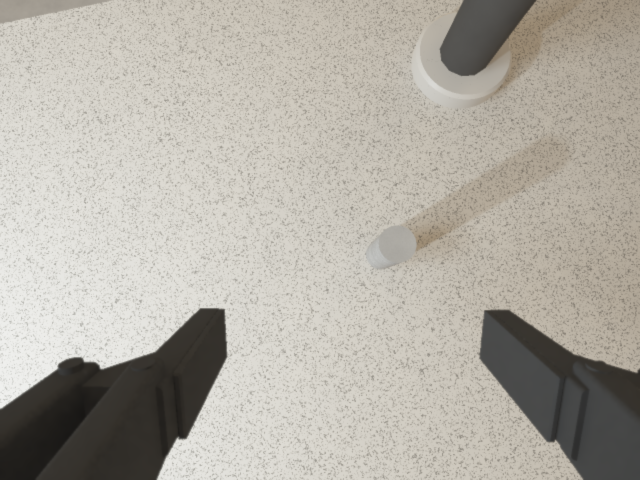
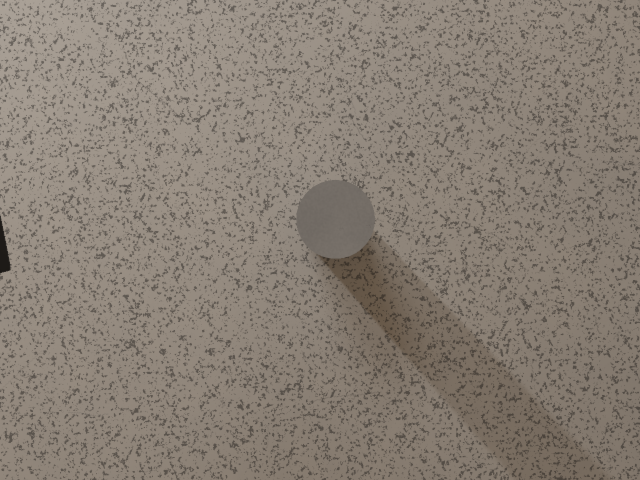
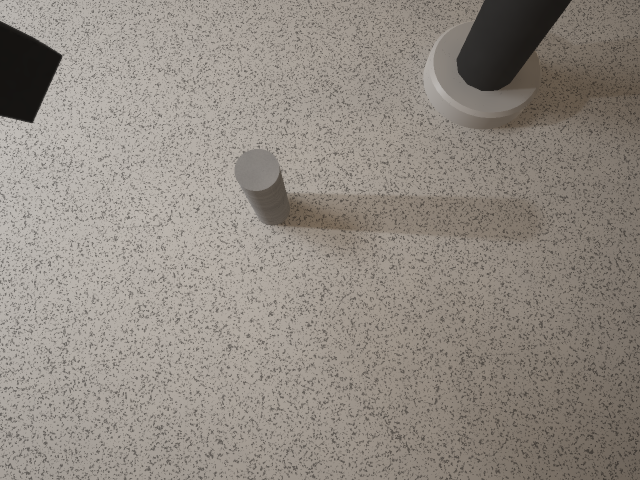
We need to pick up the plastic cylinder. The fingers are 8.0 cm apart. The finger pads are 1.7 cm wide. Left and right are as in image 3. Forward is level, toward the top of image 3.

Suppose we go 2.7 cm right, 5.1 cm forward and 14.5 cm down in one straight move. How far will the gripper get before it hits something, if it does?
About 14.4 cm
